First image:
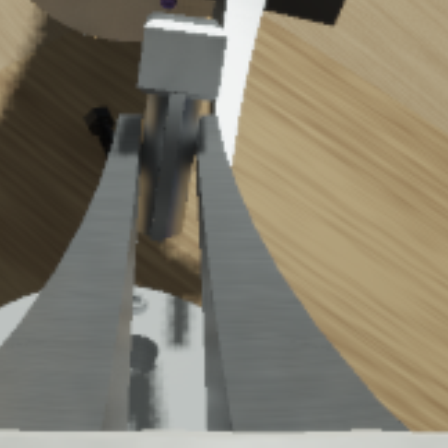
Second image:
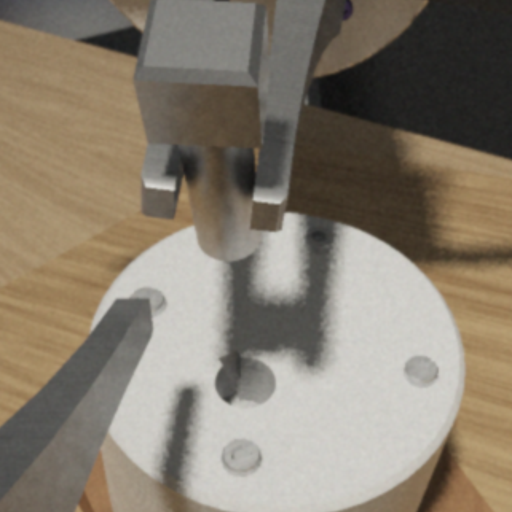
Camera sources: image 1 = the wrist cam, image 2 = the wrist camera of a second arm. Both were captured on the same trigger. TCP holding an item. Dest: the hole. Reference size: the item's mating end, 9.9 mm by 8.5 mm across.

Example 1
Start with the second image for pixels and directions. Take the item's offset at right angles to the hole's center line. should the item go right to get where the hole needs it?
yes
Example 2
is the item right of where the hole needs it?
no
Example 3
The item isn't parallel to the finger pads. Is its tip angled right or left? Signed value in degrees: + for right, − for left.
7
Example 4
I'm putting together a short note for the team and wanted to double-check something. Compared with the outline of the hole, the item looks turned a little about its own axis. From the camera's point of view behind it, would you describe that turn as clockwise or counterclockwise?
Clockwise
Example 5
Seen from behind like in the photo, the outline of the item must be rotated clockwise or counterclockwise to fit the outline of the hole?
counterclockwise
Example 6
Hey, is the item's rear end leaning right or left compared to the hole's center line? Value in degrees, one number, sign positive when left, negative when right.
5
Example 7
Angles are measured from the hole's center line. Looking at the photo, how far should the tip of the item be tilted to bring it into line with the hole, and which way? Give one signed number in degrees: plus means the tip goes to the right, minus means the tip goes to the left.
-5°
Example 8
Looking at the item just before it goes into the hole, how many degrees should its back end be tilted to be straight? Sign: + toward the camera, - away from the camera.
-8°
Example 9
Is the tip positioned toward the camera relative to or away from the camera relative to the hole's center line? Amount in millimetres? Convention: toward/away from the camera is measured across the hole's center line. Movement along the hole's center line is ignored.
Away, 2 mm
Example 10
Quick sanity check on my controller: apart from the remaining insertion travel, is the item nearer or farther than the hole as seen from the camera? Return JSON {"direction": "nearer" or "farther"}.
{"direction": "farther"}
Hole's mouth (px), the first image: (134,351)
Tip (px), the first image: (157,226)
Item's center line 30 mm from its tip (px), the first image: (182,46)
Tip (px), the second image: (229,235)
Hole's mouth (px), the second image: (245,382)
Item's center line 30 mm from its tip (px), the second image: (205,65)
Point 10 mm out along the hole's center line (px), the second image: (247,345)
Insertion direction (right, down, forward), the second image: [-0.16, 0.65, 0.74]
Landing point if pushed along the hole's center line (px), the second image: (225,369)
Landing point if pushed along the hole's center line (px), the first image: (151,359)
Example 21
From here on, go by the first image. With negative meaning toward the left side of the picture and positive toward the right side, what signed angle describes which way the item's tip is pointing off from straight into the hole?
-5°
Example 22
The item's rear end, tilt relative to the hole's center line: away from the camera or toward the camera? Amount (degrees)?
Away, 8°
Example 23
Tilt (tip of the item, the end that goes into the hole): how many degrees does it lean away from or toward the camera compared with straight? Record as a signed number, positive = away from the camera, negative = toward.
-8°
